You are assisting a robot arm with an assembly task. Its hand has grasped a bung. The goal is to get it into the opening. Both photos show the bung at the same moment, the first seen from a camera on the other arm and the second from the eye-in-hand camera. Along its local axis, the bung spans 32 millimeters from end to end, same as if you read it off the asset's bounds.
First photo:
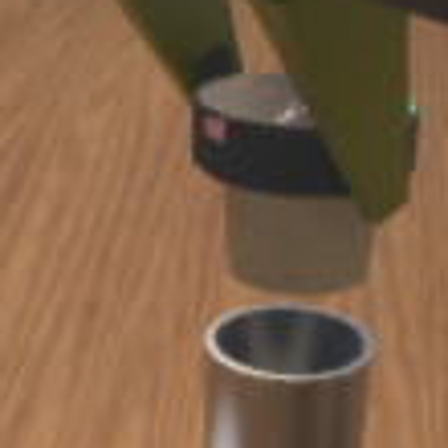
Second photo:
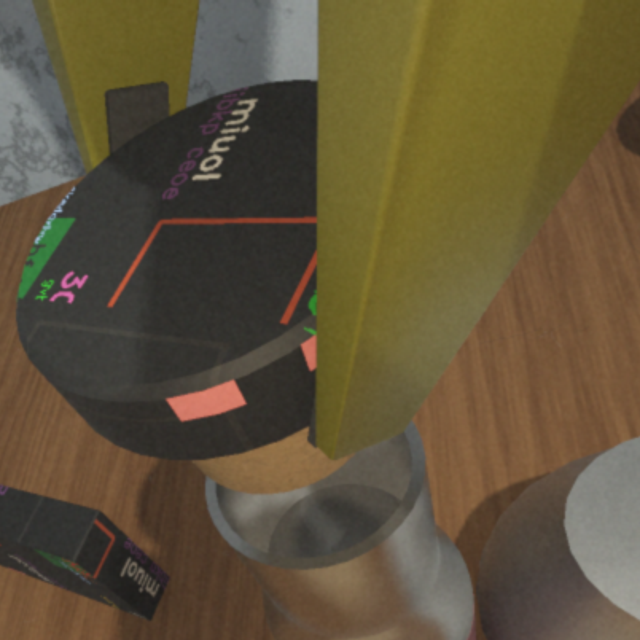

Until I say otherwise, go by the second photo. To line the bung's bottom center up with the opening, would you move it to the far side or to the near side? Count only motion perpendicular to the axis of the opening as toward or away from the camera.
Near side
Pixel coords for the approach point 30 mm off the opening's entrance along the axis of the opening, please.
[248, 334]
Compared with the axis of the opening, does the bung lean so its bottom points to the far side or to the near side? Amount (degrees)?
Far side, 2°
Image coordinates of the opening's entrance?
[307, 468]
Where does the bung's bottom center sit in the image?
[275, 406]
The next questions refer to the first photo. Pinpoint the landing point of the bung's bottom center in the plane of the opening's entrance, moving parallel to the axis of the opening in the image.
[293, 341]
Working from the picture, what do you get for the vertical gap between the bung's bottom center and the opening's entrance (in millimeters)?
15.3 mm
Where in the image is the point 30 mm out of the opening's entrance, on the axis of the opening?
[298, 191]
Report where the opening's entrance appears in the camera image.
[289, 340]
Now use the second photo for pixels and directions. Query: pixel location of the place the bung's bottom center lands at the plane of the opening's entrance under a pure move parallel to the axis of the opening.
[302, 465]
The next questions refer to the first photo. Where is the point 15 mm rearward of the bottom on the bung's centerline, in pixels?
[301, 190]
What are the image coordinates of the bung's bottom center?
[297, 268]
